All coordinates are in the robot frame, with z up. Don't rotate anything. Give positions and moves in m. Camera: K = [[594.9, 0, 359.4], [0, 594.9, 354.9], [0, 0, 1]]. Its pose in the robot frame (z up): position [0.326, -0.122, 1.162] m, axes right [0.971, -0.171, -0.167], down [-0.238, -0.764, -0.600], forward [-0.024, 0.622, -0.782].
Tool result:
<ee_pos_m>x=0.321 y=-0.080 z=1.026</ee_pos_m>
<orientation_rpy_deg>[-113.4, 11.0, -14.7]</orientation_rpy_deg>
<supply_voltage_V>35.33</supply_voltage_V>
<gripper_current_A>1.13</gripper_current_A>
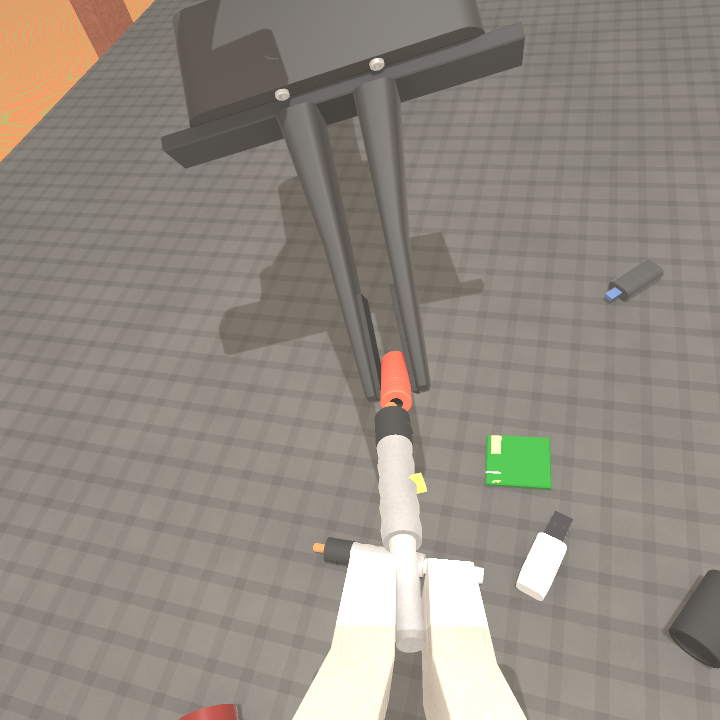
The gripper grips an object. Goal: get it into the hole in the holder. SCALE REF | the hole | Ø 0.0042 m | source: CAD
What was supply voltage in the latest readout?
35.33 V

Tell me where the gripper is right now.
x=0.321 y=-0.080 z=1.026
